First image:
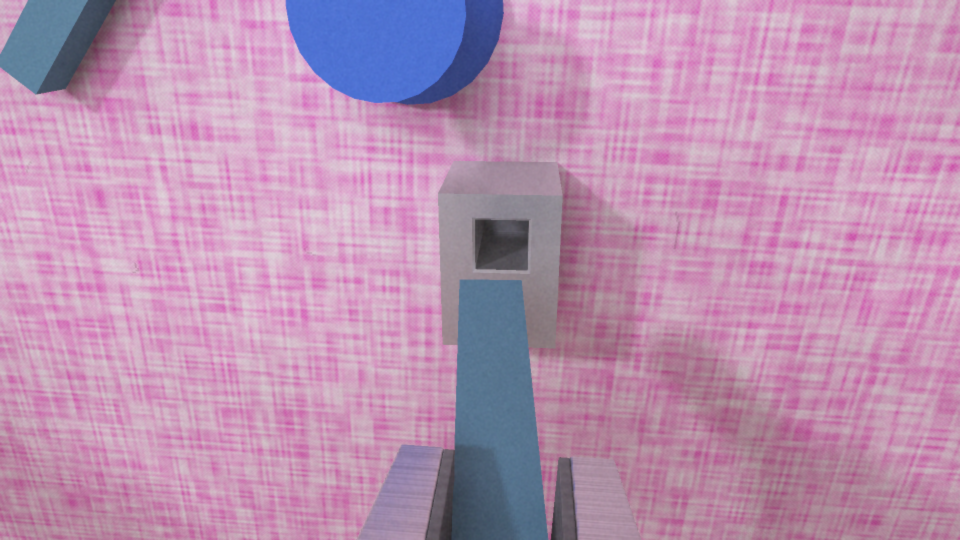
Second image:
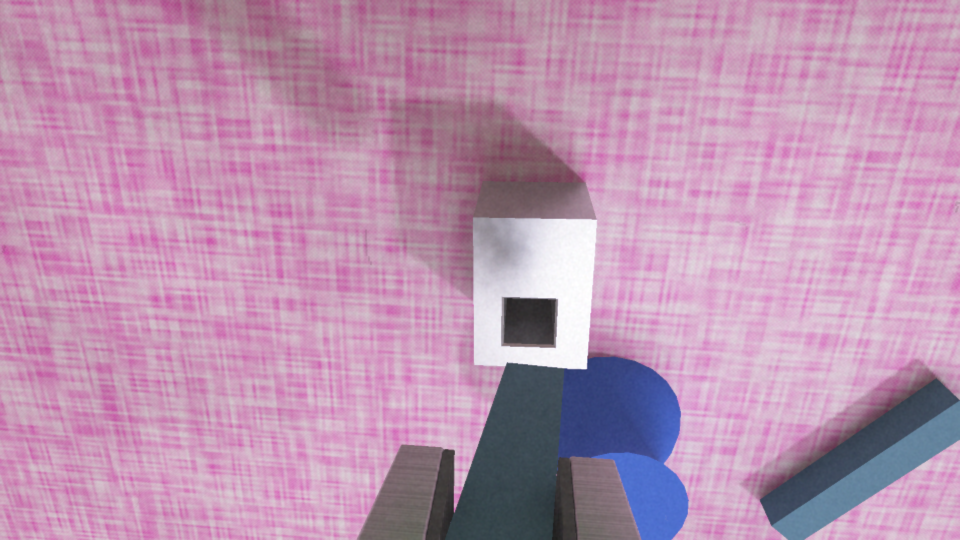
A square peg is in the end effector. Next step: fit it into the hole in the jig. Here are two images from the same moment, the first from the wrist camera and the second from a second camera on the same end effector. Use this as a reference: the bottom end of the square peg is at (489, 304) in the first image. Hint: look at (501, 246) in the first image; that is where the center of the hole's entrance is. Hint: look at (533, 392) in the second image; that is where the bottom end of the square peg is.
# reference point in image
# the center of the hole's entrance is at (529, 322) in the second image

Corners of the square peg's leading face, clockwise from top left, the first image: (459, 279), (521, 280), (518, 327), (459, 326)
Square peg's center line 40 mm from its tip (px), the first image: (495, 486)
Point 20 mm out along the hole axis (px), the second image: (528, 366)
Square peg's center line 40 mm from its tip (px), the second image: (512, 498)
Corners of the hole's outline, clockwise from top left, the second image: (503, 299), (555, 300), (553, 346), (503, 344)
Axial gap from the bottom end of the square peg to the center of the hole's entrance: 30.0 mm
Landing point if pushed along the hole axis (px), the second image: (533, 322)
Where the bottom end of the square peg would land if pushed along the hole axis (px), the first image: (497, 247)
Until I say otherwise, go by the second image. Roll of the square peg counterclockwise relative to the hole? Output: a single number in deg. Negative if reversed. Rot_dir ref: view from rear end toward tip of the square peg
-2
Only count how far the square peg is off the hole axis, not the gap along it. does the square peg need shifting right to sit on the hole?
no
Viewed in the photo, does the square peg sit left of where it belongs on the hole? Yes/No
No
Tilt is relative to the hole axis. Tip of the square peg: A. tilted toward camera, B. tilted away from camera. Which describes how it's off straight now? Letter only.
B
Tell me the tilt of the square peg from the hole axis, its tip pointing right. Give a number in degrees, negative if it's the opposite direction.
4
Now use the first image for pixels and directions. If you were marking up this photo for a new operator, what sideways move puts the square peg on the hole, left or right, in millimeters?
Right, 0.9 mm
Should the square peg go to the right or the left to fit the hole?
It should go to the right.
